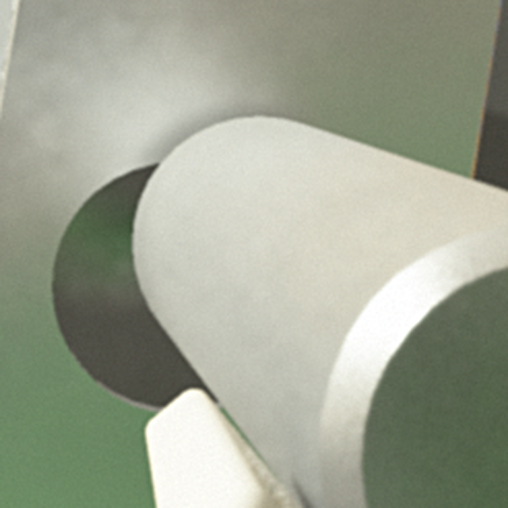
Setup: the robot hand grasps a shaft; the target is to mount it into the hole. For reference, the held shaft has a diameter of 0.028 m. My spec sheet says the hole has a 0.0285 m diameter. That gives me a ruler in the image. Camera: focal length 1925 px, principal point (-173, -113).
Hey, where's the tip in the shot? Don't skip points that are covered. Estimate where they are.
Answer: (258, 243)

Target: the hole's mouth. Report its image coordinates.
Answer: (177, 288)

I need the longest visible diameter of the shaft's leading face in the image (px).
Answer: 221

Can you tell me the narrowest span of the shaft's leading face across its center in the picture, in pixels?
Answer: 215

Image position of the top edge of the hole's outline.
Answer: (177, 162)

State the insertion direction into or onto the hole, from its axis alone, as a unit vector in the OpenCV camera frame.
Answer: [0.05, 0.03, 1.00]

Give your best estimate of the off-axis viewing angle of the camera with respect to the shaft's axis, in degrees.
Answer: 12

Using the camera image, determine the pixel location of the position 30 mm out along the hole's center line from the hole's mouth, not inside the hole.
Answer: (218, 343)

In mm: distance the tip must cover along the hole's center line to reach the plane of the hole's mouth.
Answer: Hard to tell when looking along the axis: roughly 0 to 10 mm. A side view would help.

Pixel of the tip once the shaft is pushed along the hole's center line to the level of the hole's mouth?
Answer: (250, 235)

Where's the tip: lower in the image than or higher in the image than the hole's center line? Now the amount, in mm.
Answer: 6.0 mm higher

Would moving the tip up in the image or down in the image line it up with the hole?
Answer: down

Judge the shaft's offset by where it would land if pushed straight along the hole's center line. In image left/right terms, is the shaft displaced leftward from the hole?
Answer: No

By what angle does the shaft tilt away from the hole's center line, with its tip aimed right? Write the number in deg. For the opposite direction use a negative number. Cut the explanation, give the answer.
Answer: 0

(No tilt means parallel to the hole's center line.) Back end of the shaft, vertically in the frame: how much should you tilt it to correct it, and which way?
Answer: 2°, down
